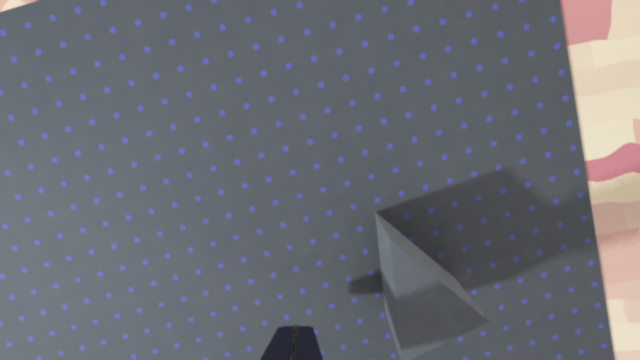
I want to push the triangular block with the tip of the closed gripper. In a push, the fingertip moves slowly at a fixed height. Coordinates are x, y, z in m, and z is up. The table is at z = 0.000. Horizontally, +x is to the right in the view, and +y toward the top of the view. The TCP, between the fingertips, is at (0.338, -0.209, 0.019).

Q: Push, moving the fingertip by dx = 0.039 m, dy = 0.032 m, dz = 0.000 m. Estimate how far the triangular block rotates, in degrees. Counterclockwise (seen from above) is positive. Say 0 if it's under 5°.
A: -37

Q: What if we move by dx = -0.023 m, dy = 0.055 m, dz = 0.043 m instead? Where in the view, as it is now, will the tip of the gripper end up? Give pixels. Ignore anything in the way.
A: (190, 227)
